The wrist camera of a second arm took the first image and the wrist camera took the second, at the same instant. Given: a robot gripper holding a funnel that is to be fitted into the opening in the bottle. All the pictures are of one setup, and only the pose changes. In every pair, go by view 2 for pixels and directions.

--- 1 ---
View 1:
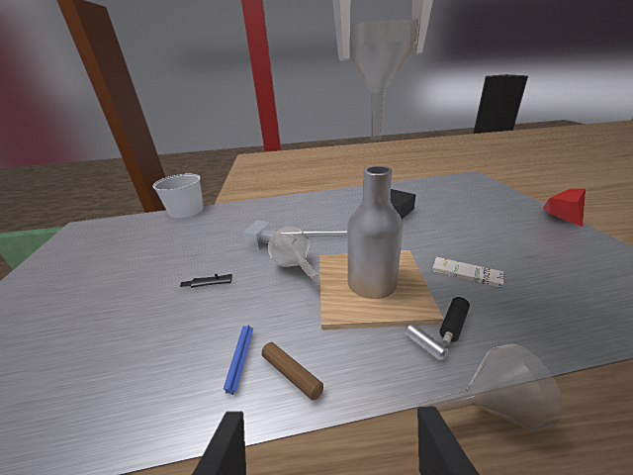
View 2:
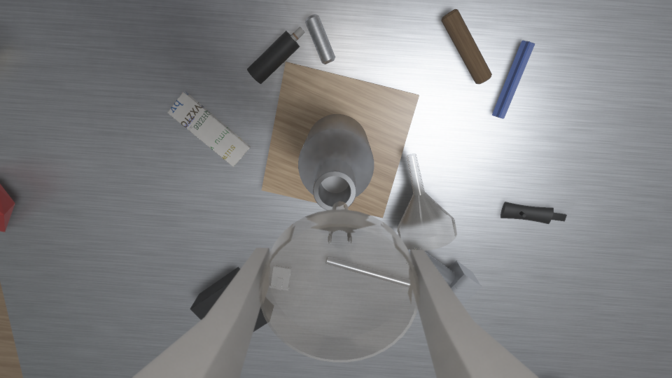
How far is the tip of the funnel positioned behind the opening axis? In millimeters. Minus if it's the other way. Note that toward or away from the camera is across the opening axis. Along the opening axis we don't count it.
-0.1

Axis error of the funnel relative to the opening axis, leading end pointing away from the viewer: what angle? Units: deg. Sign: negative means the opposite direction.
0

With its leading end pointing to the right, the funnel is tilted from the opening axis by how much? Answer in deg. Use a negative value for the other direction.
0

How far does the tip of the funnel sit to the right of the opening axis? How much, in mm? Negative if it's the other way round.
2.8

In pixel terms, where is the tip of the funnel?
[340, 208]

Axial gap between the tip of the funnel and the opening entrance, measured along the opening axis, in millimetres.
22.9 mm

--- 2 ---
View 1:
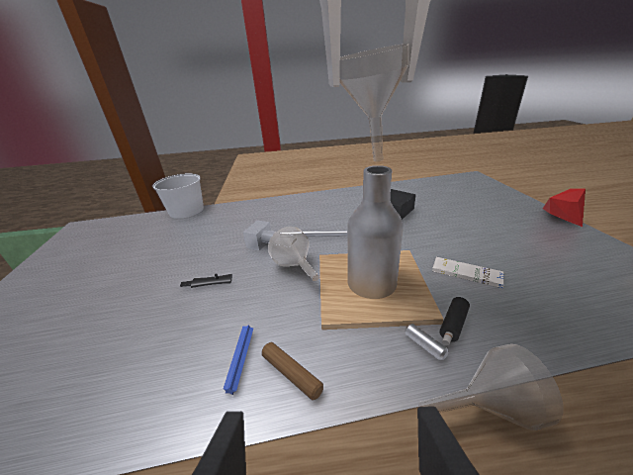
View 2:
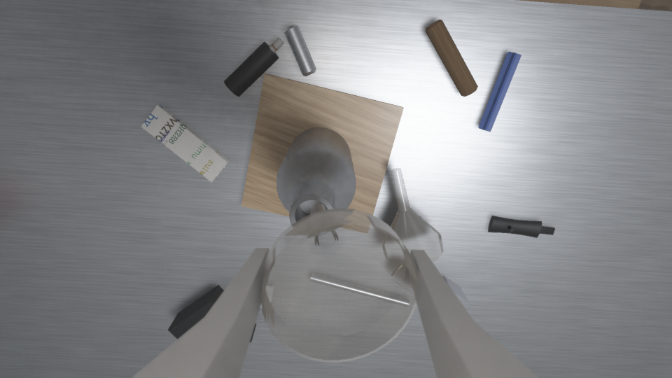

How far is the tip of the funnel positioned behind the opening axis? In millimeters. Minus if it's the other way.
-7.0

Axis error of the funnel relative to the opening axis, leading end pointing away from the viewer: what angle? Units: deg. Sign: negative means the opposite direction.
2

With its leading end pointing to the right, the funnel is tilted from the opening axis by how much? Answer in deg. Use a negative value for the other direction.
-8

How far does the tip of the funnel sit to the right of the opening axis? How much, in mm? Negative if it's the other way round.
2.3

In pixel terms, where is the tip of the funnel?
[318, 210]

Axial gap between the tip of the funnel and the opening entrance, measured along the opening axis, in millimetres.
9.8 mm

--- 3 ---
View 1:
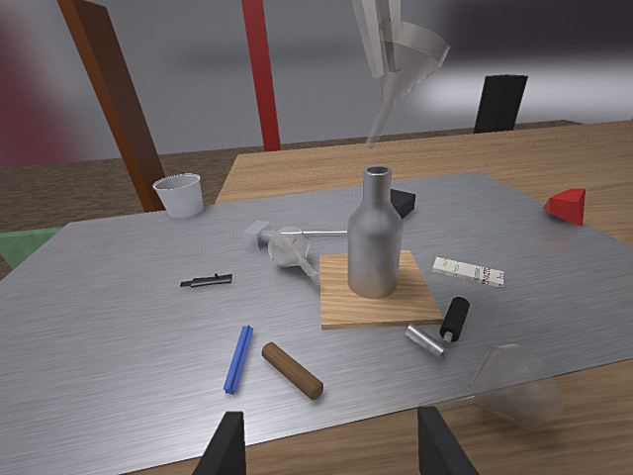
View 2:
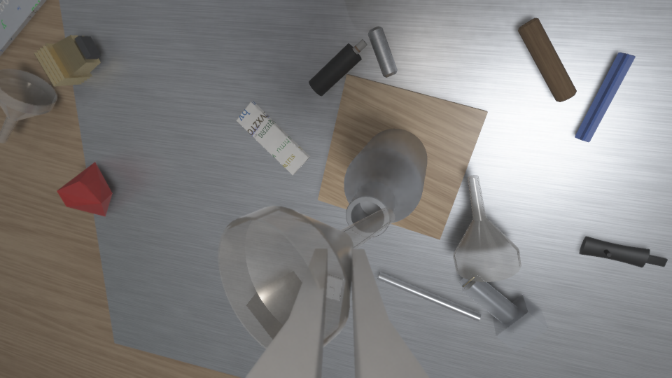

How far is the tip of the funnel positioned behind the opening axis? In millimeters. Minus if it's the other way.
-13.7

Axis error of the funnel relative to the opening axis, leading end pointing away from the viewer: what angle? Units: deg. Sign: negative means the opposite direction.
-9

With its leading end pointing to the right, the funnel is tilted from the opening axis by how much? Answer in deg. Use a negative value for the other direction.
21

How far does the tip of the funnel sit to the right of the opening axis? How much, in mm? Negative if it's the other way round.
7.7

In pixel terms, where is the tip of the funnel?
[387, 215]

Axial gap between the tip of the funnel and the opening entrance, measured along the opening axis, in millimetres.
20.5 mm

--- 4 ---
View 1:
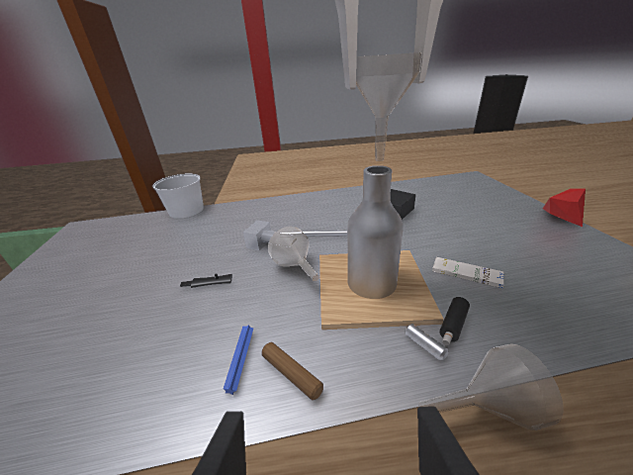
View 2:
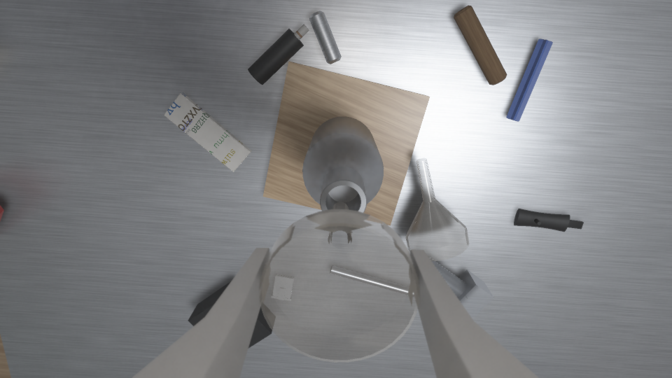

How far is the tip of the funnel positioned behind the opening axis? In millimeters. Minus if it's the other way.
0.6

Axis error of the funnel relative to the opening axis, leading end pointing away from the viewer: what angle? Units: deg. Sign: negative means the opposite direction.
0

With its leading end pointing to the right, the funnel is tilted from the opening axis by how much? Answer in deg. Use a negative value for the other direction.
0

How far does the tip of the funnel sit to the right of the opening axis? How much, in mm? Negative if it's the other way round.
-1.3

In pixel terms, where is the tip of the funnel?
[340, 209]

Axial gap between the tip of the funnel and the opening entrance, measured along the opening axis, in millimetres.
7.2 mm
